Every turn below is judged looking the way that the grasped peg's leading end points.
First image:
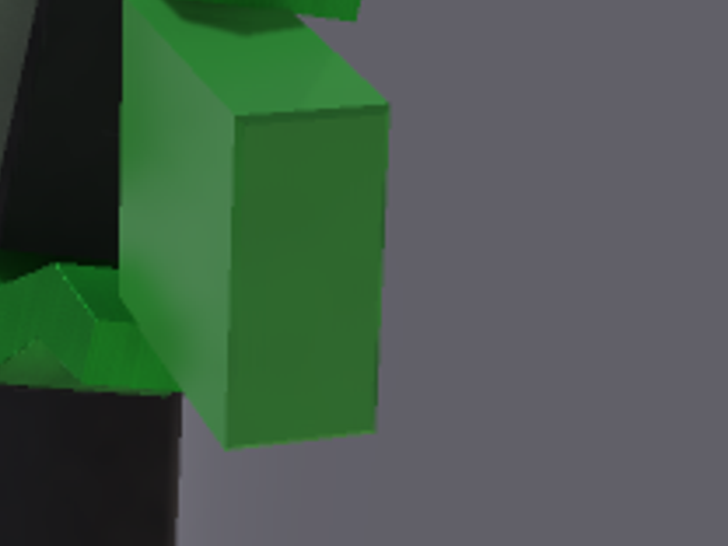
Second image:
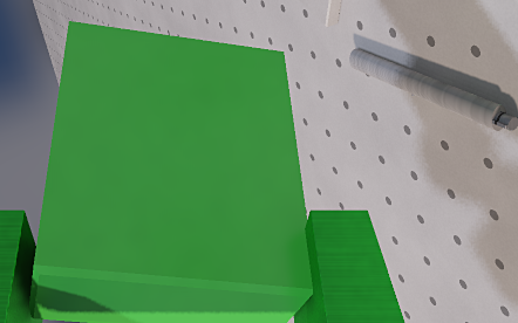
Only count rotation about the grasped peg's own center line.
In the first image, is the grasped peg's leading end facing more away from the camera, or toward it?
toward
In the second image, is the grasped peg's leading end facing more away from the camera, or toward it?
away
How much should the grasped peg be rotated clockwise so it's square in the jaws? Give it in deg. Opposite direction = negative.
-12
